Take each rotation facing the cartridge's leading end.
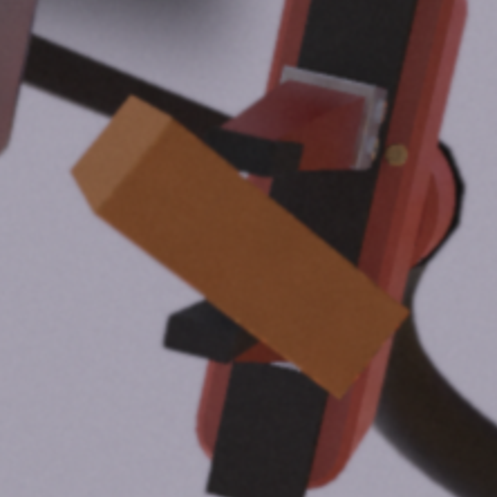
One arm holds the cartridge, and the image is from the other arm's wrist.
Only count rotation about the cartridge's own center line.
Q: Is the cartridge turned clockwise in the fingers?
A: yes
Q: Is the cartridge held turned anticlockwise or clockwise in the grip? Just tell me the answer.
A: clockwise
